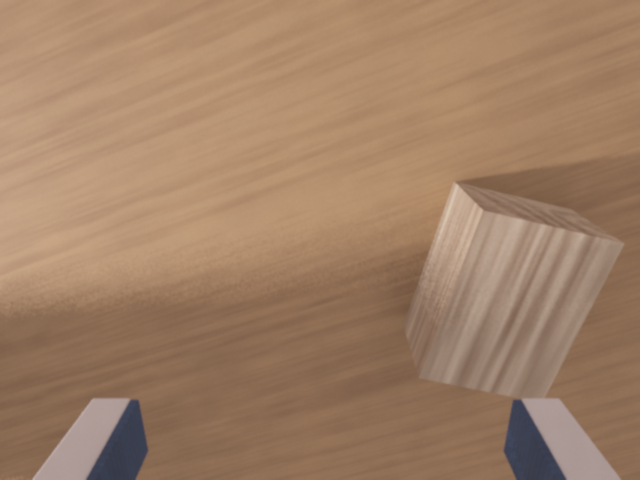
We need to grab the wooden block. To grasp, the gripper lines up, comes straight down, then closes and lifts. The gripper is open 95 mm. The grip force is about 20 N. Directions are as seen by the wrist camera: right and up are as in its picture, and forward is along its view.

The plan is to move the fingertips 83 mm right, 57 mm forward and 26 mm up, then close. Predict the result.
It's held firmly, and lifts cleanly.
